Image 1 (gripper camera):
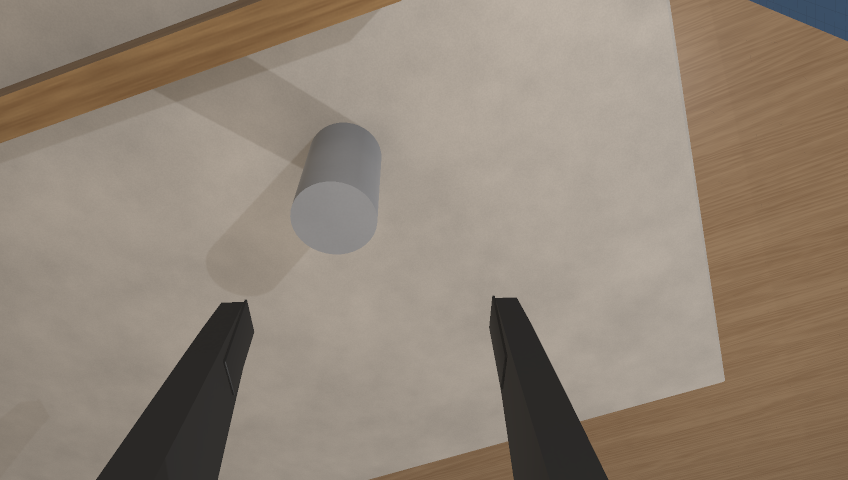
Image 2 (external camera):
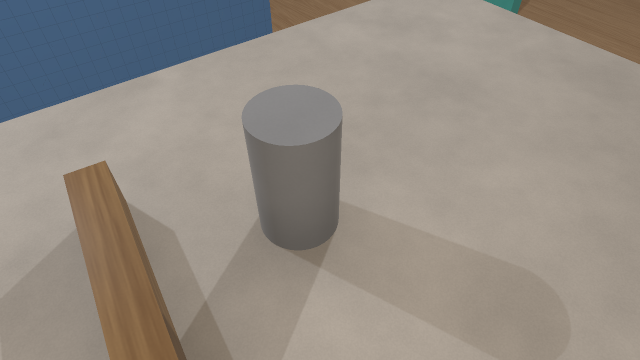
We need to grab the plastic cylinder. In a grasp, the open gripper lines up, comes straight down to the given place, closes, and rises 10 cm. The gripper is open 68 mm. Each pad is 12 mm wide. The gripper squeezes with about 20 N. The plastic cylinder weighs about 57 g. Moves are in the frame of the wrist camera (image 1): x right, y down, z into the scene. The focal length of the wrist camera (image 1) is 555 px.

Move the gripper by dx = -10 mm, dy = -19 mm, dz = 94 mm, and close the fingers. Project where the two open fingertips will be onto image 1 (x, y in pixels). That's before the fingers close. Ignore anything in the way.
(295, 244) and (444, 242)

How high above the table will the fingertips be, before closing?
53 mm

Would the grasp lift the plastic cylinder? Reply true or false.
false

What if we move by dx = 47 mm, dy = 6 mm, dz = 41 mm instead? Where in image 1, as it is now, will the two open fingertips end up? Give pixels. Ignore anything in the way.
(419, 315) and (608, 312)

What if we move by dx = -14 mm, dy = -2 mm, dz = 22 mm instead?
(227, 301) and (438, 297)

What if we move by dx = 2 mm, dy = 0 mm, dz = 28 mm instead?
(284, 304) and (487, 300)

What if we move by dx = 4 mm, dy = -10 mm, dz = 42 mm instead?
(298, 272) and (487, 269)
